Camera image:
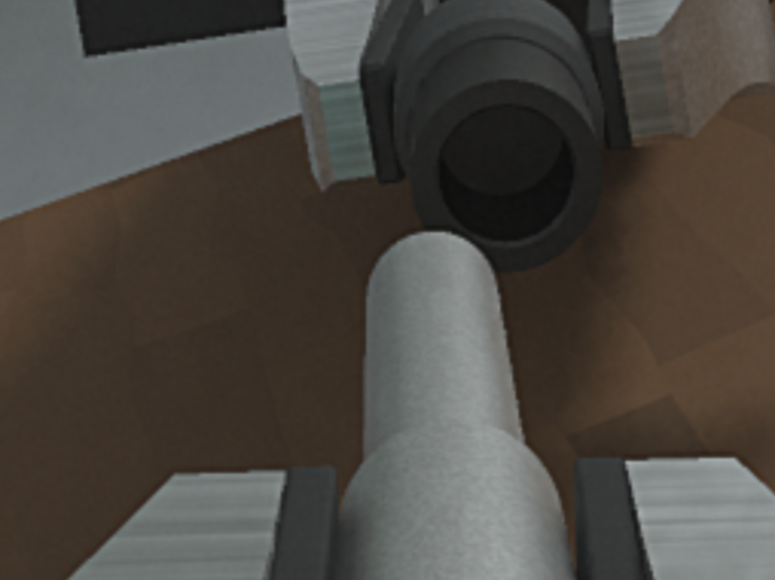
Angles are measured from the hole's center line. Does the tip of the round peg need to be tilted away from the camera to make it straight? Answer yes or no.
no
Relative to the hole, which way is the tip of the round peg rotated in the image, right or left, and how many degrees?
Left, 2 degrees
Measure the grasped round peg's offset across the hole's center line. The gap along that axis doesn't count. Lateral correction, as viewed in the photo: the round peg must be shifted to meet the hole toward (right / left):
Right
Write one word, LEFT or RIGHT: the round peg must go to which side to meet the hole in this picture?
RIGHT
